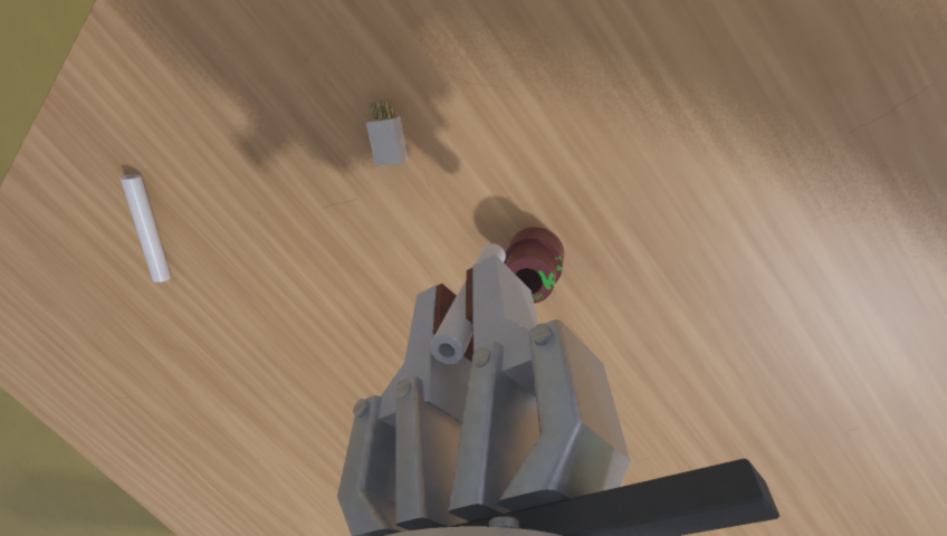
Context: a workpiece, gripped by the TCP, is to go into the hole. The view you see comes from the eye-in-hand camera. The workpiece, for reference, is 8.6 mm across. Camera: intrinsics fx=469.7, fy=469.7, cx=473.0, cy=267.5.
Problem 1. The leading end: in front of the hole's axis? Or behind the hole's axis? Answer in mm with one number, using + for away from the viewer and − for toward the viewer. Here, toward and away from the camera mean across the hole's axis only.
-11.6
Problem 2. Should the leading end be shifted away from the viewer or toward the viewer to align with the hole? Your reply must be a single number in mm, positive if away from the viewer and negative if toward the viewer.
+11.6
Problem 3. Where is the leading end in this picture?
(493, 255)
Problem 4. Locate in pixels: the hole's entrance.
(527, 281)
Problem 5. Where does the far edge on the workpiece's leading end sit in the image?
(489, 265)
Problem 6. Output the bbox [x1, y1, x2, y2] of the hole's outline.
[512, 268, 542, 294]
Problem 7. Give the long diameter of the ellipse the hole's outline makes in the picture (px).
30 px
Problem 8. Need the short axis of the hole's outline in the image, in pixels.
26 px
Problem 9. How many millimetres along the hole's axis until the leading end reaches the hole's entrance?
12.1 mm
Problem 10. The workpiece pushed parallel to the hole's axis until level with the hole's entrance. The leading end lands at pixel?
(499, 241)
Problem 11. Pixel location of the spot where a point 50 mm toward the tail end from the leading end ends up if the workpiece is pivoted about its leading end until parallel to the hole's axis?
(454, 335)
